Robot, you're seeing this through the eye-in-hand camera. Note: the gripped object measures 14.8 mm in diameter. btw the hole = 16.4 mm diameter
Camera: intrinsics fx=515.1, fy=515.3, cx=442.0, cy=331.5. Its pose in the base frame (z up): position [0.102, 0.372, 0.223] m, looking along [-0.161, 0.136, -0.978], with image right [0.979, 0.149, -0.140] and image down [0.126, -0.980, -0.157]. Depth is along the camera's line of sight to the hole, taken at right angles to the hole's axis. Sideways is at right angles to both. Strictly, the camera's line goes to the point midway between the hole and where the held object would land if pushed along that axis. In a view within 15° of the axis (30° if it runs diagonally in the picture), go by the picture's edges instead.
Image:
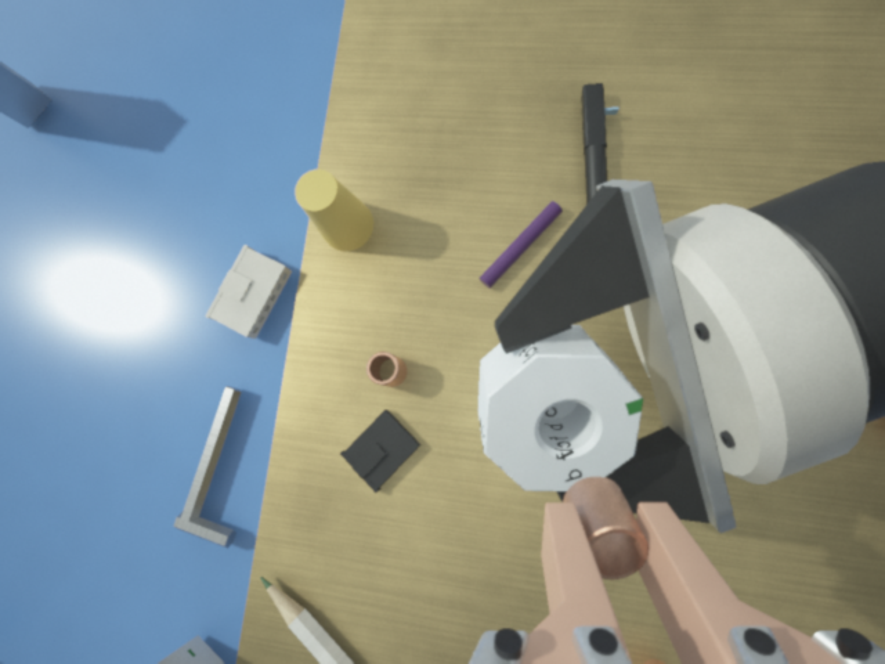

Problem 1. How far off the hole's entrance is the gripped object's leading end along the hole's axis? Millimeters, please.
22 mm
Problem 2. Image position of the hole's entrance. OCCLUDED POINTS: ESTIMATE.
[568, 429]
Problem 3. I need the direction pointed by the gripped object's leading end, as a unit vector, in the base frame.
[-0.19, 0.46, -0.87]
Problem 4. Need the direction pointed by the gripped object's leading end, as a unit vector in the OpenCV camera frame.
[0.01, -0.33, 0.94]
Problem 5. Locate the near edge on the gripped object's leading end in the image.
[583, 478]
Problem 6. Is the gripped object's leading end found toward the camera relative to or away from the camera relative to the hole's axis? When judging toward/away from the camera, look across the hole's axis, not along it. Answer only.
away
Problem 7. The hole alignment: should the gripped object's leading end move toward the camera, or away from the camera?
toward
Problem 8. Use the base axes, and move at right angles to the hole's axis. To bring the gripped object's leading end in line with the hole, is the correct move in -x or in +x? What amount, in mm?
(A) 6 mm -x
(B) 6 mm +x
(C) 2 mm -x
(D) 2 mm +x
C
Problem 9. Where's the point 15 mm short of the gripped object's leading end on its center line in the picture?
[610, 544]
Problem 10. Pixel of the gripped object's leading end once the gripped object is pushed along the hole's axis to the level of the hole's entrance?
[572, 452]
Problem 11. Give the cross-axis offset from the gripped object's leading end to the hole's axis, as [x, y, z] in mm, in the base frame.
[-2.3, 6.6, 3.9]
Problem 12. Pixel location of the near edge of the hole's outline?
[558, 406]
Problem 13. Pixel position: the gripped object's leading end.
[593, 501]
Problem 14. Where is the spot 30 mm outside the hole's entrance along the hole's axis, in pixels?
[598, 495]
